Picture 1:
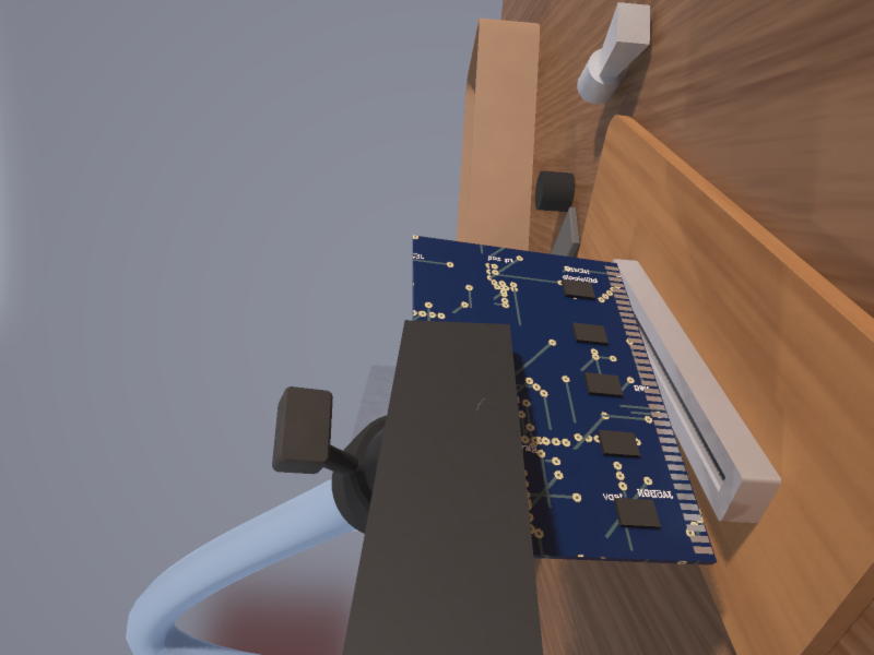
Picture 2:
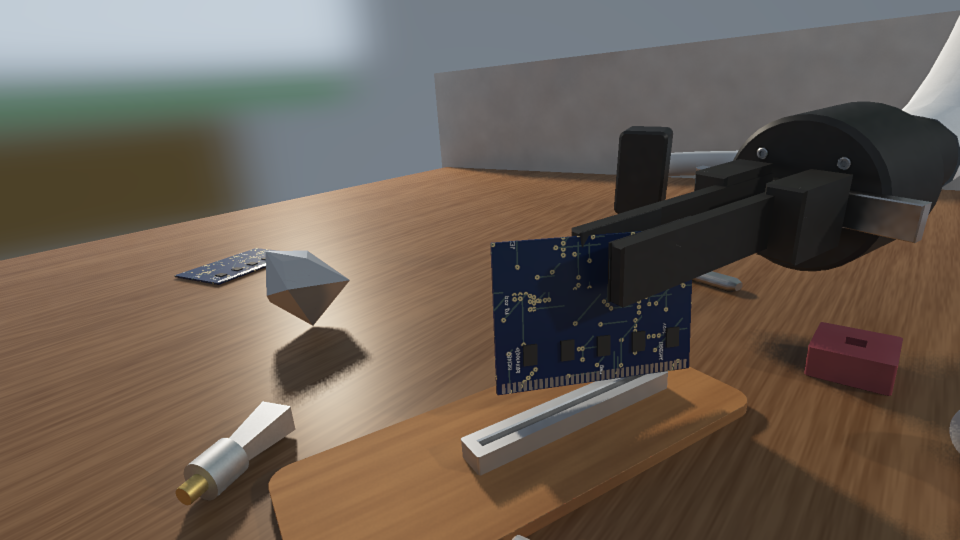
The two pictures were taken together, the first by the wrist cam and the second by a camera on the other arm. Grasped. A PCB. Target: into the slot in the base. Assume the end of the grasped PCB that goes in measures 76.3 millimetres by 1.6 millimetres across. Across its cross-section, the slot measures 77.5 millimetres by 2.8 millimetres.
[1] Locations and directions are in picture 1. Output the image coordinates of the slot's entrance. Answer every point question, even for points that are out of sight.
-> [654, 358]

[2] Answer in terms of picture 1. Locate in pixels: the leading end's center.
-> [656, 385]

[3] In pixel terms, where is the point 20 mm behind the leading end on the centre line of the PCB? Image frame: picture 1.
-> [571, 377]

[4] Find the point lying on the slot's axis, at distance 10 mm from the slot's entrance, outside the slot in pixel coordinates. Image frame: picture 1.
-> [613, 356]

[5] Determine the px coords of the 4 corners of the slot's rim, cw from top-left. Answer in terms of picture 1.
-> [614, 278], [722, 475], [717, 485], [611, 287]

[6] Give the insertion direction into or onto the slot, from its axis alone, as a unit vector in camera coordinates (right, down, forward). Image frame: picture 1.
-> [1.00, 0.07, 0.04]

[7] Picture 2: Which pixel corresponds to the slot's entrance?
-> [573, 402]

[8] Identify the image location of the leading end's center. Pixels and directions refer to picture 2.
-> [596, 380]

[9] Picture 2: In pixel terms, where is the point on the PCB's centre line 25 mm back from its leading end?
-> [596, 315]

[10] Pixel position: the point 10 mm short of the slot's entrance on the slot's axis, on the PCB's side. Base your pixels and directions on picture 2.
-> [572, 378]

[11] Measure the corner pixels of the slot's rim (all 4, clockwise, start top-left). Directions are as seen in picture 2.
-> [479, 439], [645, 368], [651, 371], [484, 444]

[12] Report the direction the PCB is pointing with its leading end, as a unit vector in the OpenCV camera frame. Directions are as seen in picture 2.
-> [0.05, 0.98, 0.18]

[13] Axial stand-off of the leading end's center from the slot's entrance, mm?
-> 3.9 mm

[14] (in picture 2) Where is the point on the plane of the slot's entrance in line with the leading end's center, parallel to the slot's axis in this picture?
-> [596, 389]

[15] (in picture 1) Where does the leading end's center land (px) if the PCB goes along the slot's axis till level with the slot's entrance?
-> [673, 386]

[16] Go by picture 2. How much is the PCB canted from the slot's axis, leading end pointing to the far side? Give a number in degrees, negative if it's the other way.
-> -8

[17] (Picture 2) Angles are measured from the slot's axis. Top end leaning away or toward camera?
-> away

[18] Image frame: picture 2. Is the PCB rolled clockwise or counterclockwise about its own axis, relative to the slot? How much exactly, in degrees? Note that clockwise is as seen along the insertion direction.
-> 17° clockwise

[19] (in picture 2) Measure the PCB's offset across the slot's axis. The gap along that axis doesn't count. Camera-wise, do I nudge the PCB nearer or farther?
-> nearer

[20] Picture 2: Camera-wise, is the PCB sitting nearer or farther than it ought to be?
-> farther

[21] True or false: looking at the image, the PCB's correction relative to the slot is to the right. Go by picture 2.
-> False

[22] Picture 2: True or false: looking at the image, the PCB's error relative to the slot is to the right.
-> True

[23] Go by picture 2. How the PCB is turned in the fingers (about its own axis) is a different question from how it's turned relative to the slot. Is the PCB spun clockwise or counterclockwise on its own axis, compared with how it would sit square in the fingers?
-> clockwise

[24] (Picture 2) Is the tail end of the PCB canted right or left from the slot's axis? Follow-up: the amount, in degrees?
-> 0°

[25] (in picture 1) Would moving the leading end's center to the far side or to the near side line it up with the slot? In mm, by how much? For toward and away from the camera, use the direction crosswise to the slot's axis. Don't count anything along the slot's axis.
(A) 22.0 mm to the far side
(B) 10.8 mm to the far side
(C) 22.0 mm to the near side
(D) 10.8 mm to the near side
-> B

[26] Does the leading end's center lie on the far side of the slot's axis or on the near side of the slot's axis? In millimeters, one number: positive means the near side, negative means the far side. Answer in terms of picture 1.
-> 10.8
